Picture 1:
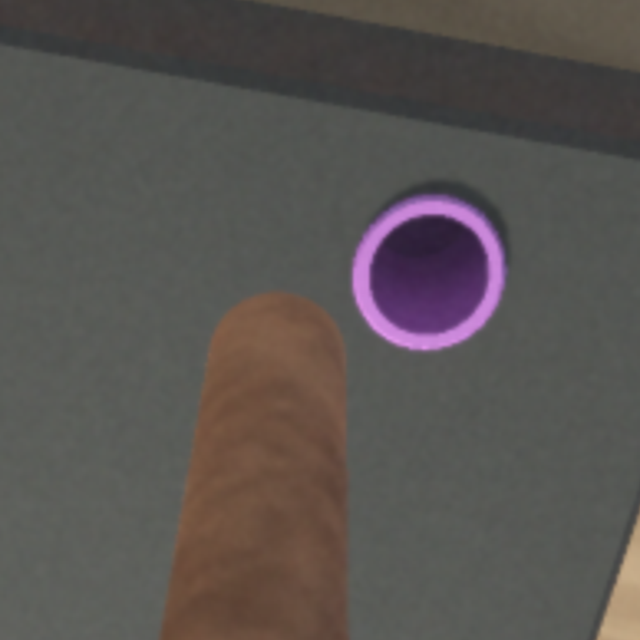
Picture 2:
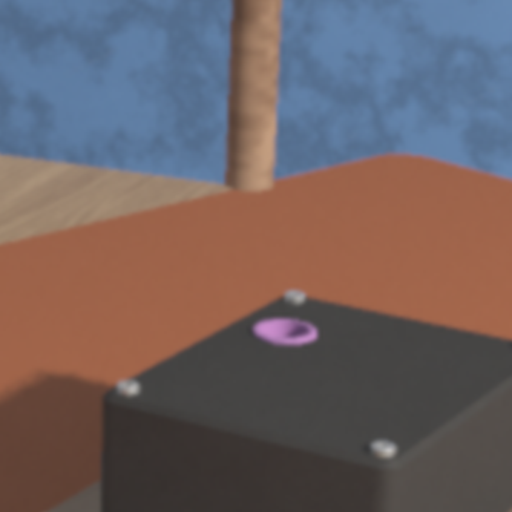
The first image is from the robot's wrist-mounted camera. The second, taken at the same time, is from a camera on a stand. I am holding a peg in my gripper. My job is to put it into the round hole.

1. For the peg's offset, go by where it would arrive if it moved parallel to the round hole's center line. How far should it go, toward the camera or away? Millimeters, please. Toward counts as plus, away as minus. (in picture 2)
-12.0 mm
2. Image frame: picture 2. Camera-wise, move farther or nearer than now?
Farther
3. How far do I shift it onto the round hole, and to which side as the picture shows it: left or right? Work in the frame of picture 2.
10.2 mm to the right
